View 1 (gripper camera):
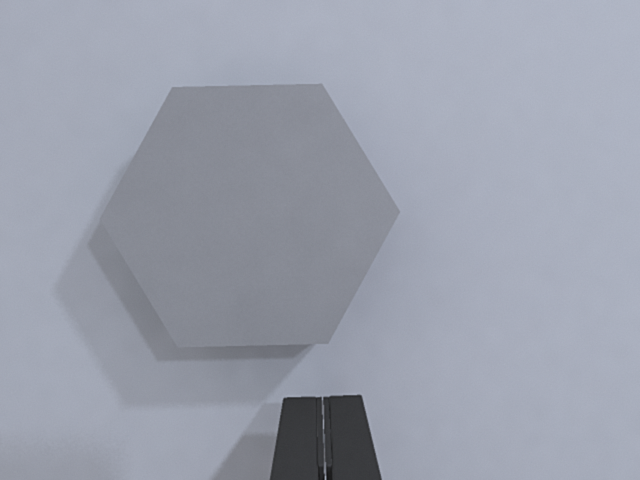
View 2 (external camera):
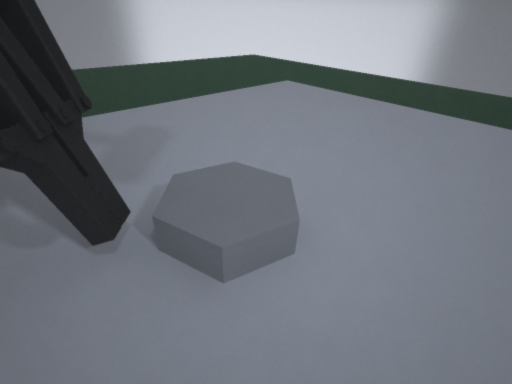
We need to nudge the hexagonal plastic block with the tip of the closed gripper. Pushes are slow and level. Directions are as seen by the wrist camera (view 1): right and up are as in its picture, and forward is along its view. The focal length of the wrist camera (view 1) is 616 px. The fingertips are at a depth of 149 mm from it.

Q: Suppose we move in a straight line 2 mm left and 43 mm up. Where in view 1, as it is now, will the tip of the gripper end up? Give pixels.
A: (314, 237)

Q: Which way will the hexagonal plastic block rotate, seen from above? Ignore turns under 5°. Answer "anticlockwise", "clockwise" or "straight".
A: anticlockwise
